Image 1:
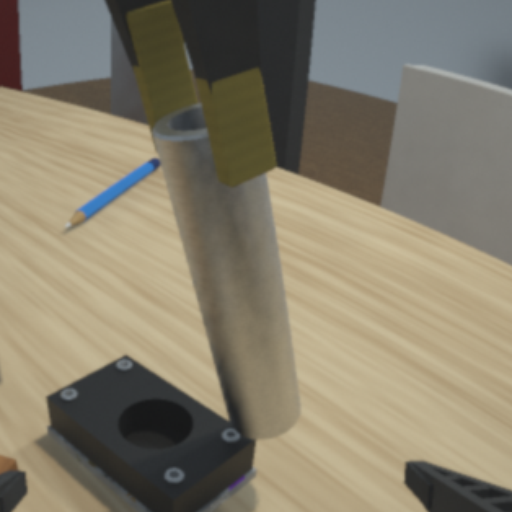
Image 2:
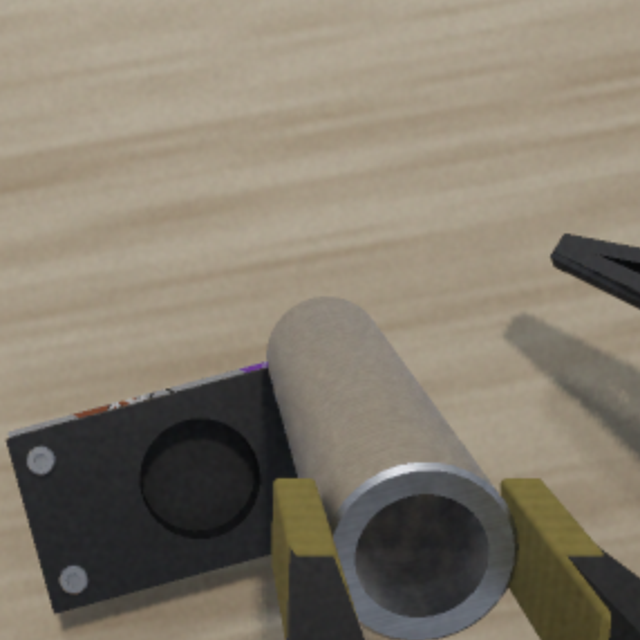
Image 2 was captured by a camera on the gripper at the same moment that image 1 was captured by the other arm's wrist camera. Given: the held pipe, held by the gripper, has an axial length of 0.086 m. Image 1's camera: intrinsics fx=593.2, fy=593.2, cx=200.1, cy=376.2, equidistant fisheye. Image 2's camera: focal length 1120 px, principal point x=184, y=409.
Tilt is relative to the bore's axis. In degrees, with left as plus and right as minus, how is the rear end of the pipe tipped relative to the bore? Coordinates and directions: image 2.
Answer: +2°
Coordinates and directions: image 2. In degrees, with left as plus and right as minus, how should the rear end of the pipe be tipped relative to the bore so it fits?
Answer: -2°
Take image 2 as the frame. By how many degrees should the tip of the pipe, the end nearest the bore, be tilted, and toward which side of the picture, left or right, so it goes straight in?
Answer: 2° to the left
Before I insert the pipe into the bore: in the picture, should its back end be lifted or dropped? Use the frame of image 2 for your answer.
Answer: Lifted
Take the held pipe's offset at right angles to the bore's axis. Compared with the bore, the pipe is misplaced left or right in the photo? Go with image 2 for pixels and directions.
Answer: Right
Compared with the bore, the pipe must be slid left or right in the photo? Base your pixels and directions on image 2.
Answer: Left
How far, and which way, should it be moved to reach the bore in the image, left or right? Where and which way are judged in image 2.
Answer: 21.7 mm left
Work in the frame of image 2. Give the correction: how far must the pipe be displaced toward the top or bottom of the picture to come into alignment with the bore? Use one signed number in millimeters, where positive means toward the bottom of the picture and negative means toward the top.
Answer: +23.4 mm
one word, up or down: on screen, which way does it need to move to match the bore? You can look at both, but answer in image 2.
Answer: down
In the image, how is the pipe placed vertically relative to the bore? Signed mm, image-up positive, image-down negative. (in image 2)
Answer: +23.4 mm
